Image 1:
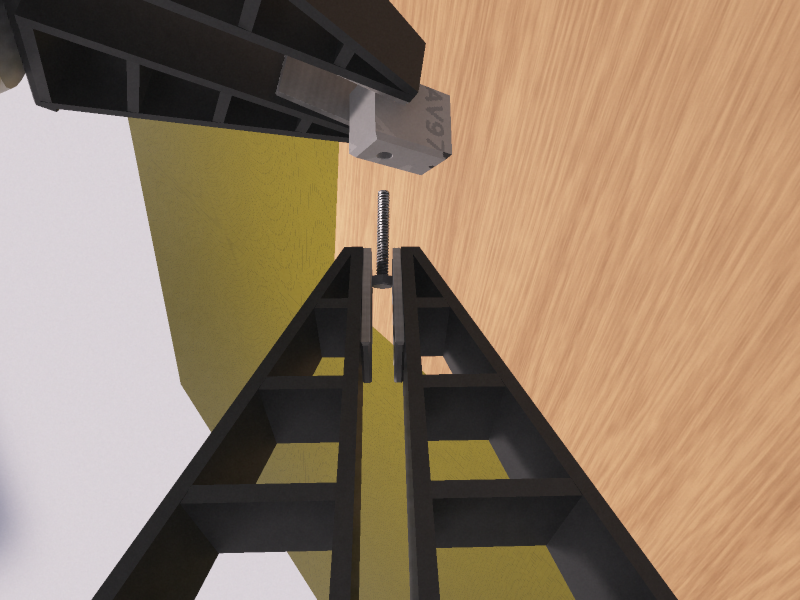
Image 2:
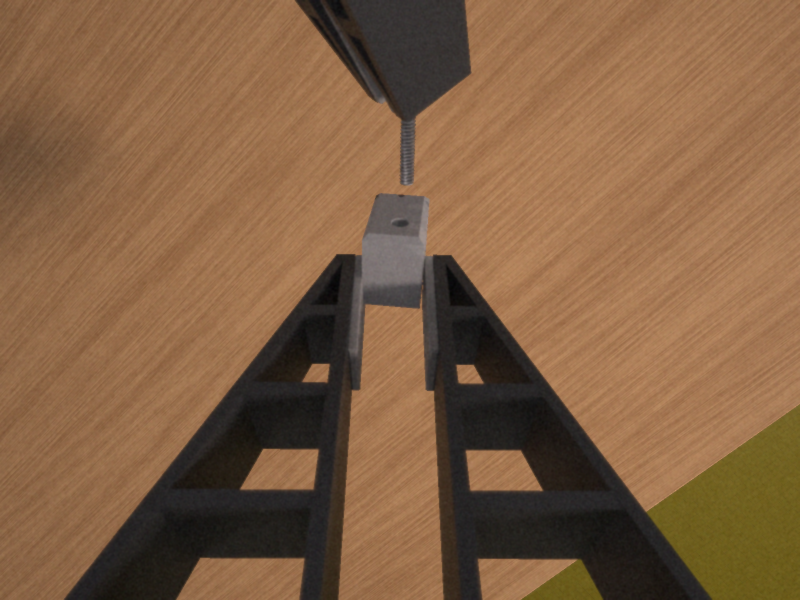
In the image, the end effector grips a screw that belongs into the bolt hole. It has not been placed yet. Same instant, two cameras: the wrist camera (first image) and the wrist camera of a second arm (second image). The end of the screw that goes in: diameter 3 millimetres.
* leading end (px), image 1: (383, 192)
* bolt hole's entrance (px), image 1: (384, 155)
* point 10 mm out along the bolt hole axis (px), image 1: (385, 194)
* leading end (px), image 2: (406, 182)
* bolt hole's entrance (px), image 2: (400, 222)
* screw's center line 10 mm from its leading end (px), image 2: (407, 134)
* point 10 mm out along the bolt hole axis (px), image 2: (402, 178)
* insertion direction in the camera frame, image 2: [-0.03, 0.80, 0.59]
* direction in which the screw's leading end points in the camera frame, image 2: [-0.01, 0.78, 0.62]
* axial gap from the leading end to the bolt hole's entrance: 9 mm
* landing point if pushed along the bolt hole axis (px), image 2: (404, 222)
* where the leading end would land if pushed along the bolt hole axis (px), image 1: (383, 157)
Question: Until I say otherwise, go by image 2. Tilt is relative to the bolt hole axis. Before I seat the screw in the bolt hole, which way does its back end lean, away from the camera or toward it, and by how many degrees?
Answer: Toward the camera, by 2 degrees.
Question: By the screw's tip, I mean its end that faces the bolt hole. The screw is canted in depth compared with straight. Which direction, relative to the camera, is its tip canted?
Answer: Away from the camera
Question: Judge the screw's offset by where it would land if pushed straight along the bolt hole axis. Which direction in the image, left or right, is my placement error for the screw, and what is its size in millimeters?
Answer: Right, 1 mm
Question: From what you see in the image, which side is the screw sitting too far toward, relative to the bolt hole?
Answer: The right
